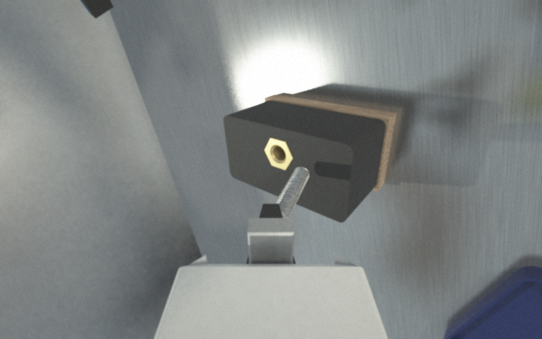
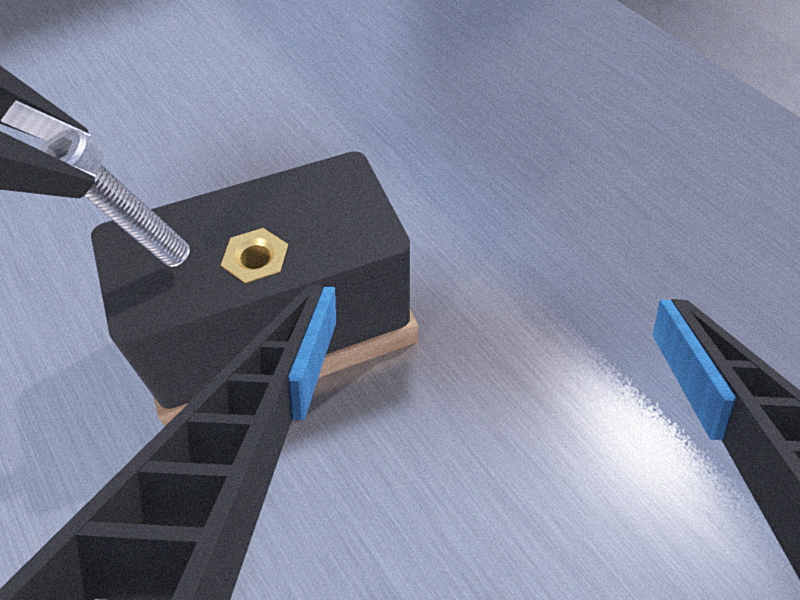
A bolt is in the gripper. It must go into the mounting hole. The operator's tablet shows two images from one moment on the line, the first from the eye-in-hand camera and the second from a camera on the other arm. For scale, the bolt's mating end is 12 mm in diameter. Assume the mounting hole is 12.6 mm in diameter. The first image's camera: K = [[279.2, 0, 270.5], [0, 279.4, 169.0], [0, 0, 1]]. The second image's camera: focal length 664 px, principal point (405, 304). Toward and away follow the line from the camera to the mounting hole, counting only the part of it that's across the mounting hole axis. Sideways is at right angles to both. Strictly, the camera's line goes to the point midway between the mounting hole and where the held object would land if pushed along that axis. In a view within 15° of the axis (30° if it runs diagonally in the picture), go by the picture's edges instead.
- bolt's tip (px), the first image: (301, 173)
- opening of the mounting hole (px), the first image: (277, 154)
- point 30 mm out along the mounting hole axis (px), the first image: (252, 169)
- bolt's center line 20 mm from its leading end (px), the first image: (293, 188)
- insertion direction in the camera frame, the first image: [0.63, -0.40, 0.67]
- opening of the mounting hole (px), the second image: (254, 253)
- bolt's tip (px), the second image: (177, 254)
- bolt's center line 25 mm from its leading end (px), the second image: (137, 219)
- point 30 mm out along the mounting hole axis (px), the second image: (238, 204)
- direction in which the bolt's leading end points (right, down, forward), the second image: [0.30, 0.45, 0.84]
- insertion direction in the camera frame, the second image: [0.01, 0.55, 0.83]
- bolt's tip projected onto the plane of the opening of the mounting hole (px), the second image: (183, 267)
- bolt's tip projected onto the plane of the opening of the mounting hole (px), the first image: (308, 168)
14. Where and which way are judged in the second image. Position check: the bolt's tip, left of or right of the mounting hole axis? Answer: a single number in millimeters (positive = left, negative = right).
28.4
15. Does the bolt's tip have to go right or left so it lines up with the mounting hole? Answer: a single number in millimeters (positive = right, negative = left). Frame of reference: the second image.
28.4
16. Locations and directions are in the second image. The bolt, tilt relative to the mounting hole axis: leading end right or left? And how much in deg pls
17.6° right
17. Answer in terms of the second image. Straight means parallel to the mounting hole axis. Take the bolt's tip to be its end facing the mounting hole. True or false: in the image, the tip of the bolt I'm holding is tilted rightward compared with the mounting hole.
True
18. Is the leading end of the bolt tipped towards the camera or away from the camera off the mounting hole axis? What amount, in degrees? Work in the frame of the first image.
12.3° away
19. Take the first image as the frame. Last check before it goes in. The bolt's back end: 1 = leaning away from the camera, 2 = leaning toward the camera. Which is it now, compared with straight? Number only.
2
